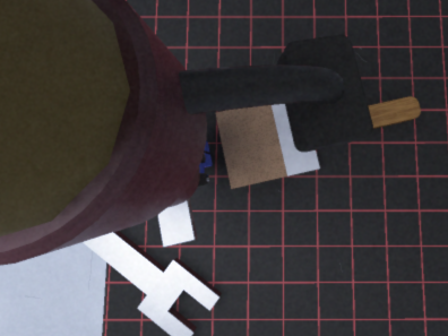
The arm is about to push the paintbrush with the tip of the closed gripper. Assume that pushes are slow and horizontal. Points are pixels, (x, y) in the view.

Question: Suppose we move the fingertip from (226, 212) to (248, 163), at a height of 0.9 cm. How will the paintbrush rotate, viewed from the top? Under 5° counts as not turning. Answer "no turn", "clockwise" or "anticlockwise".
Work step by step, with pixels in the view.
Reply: In the view, it goes mostly up.
The center of mass is at (299, 133).
The push's line passes left of the center of mass.
Pushing up, left of the center of mass, turns it clockwise.
Answer: clockwise
